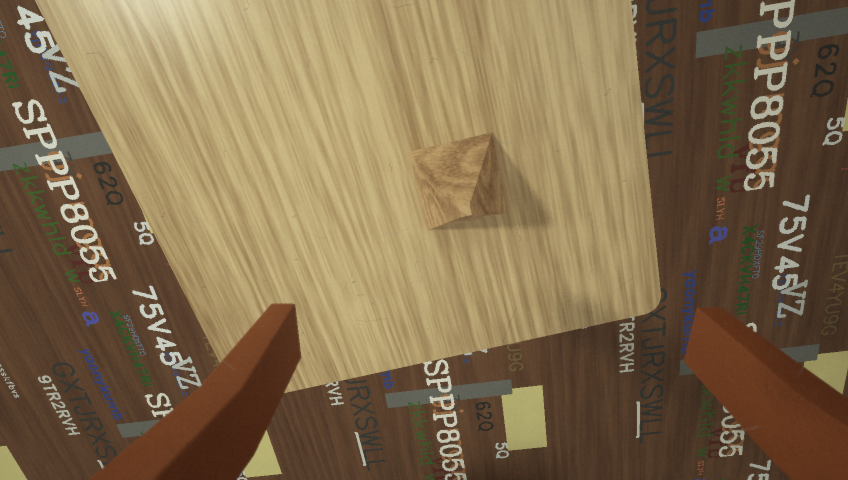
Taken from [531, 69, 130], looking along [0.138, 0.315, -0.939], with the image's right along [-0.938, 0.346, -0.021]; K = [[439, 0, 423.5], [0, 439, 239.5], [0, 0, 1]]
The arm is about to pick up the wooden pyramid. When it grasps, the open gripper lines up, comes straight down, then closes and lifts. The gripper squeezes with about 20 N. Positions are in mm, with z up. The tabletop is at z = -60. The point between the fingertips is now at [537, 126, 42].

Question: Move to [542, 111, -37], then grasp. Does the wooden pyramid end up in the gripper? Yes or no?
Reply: Yes

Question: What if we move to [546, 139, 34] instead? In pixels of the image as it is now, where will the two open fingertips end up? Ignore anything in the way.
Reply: [299, 364] and [647, 369]

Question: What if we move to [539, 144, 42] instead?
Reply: [323, 393] and [693, 398]

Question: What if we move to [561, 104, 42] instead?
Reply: [161, 282] and [564, 285]
